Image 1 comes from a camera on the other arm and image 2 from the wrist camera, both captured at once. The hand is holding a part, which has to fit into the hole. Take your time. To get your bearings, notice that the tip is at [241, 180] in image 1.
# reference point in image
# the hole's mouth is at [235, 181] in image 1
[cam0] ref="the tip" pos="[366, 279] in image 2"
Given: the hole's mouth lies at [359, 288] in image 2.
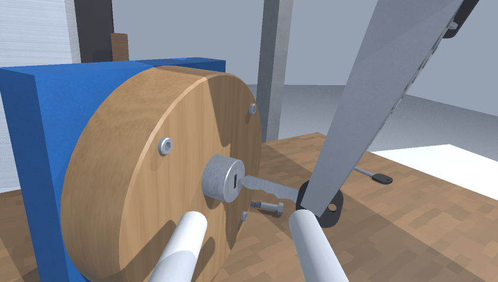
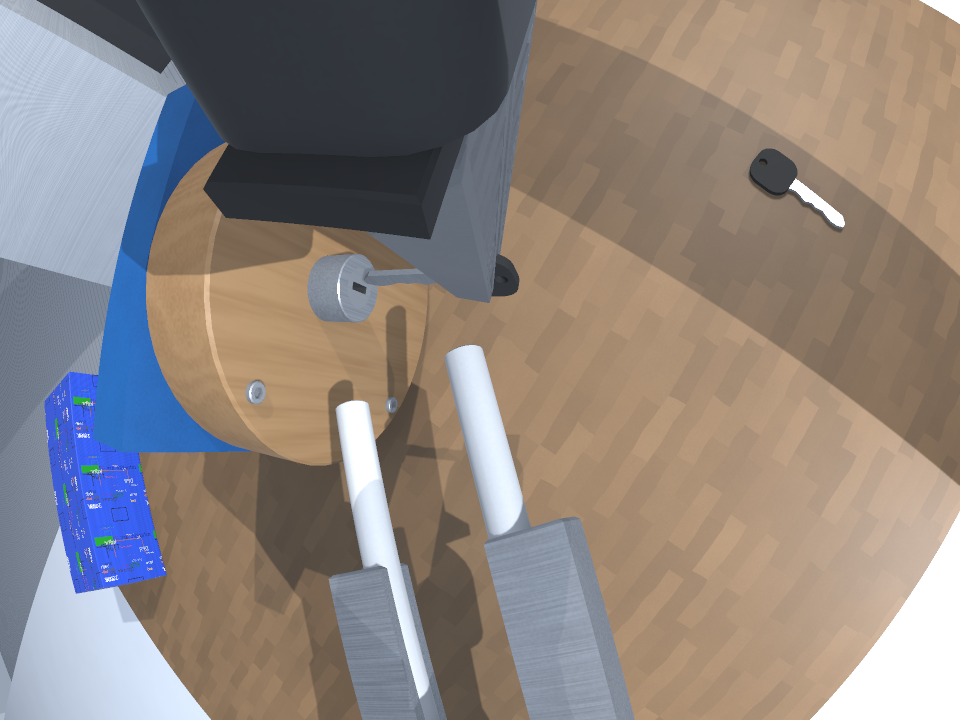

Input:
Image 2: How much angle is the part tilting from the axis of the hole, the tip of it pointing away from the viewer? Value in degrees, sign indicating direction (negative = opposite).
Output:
-2
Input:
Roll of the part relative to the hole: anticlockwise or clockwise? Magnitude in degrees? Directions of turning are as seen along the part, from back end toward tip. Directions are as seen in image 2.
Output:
15 degrees clockwise
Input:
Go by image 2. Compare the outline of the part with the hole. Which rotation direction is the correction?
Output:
Counterclockwise
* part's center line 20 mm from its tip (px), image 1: [278, 191]
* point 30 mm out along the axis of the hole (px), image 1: [292, 198]
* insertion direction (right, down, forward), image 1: [-0.90, -0.21, 0.39]
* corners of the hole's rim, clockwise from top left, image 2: [353, 281], [366, 287], [365, 294], [352, 289]
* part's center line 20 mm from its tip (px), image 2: [421, 277]
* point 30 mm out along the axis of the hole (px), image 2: [442, 287]
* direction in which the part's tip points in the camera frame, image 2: [-0.94, -0.04, 0.34]
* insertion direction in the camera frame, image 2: [-0.93, -0.06, 0.37]
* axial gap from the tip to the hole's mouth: 2.1 mm
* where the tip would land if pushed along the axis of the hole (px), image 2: [360, 279]
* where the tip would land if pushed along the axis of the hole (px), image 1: [237, 179]
